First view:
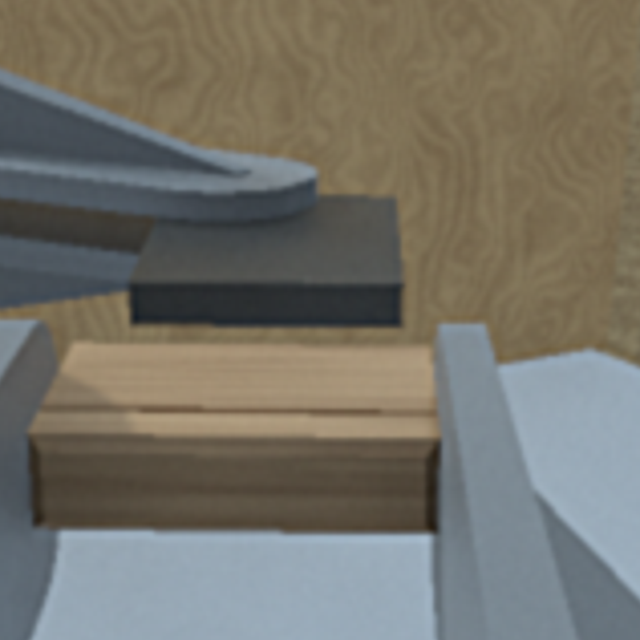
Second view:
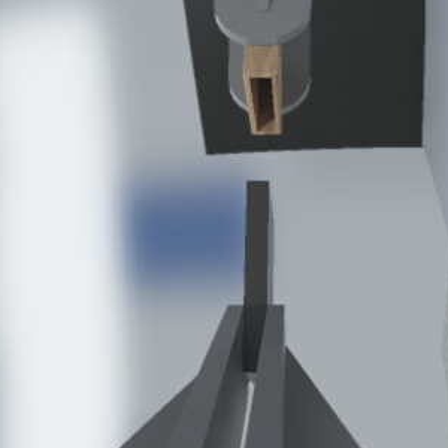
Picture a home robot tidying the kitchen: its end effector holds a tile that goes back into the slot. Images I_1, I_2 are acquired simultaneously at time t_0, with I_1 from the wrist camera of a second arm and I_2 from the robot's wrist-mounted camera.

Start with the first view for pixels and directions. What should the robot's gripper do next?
It's lined up and straight, so guide it straight in.
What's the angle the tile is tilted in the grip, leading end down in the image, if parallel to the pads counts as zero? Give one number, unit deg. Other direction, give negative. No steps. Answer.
1
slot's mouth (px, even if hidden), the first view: (251, 386)
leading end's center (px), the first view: (265, 305)
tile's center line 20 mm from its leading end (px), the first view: (274, 257)
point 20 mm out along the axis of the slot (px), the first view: (263, 324)
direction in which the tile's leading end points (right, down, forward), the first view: [-0.02, 0.32, -0.95]
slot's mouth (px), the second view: (263, 106)
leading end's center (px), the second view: (261, 203)
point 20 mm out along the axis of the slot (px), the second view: (262, 178)
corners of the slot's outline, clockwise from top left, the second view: (249, 77), (271, 77), (276, 132), (256, 132)
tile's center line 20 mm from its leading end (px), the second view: (260, 283)
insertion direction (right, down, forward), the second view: [0.00, -0.99, 0.16]
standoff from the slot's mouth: 27 mm
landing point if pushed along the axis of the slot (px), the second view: (263, 106)
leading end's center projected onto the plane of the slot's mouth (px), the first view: (250, 385)
